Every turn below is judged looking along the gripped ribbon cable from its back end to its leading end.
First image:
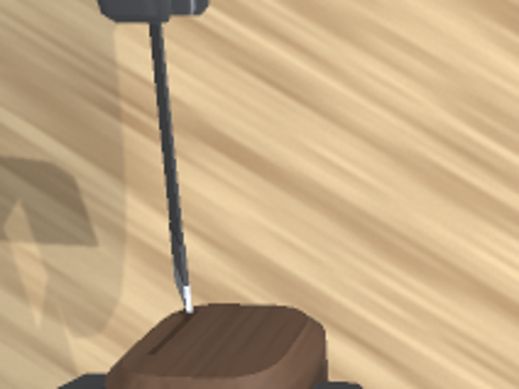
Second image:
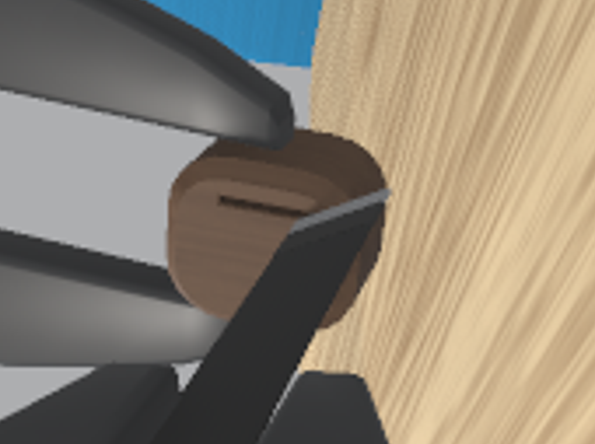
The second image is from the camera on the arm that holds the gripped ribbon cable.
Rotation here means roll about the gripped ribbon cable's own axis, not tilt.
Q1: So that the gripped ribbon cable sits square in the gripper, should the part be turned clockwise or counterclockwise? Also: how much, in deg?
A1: 22° clockwise
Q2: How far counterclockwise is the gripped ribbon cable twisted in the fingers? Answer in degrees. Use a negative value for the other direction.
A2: 22
